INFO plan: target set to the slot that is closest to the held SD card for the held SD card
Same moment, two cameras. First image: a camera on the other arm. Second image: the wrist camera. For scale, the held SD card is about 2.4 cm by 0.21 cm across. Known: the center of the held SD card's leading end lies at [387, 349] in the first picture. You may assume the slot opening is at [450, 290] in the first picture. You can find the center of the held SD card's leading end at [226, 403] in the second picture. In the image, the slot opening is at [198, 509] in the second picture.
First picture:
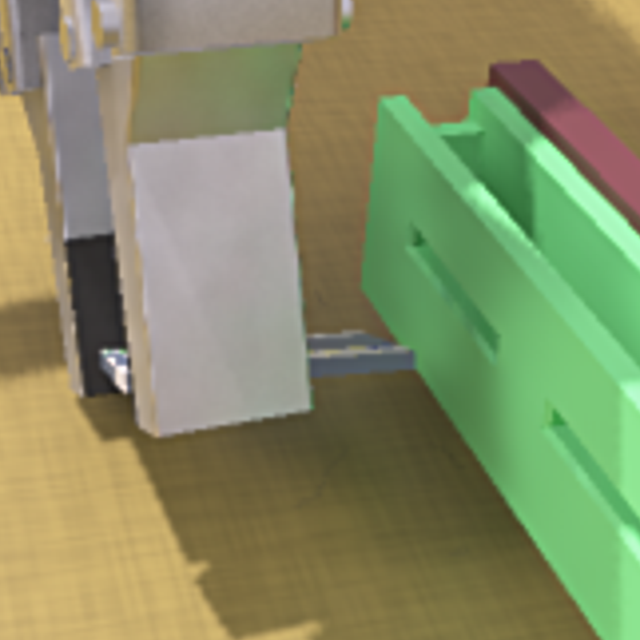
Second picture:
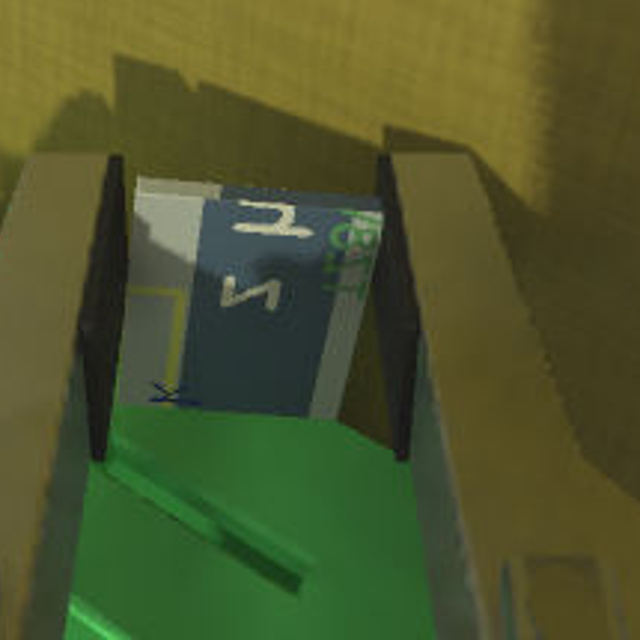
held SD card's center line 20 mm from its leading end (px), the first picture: [218, 362]
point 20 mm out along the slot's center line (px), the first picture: [289, 313]
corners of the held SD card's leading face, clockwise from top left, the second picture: [118, 385], [334, 401], [336, 421], [116, 404]
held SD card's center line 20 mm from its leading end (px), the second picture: [247, 279]
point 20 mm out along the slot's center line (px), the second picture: [194, 377]
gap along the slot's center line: 7.5 mm
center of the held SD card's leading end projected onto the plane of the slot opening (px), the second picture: [227, 449]
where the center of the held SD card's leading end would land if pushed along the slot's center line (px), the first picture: [445, 339]
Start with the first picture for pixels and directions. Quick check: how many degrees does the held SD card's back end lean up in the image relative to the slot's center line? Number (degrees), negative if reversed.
+4
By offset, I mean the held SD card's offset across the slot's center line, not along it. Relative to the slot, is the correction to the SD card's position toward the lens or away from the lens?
Toward the lens
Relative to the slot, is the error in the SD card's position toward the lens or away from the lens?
Away from the lens
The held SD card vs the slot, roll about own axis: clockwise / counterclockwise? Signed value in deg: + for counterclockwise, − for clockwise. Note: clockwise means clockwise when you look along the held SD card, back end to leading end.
+29
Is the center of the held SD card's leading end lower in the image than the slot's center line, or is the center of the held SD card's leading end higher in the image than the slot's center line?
lower
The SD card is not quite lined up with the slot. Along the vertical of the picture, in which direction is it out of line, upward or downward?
Downward
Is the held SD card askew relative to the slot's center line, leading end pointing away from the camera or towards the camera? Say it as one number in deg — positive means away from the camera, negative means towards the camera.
-6
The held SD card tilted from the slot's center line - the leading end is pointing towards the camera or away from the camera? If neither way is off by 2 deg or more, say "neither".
towards
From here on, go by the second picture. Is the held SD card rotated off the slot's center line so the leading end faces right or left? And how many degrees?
6 deg left
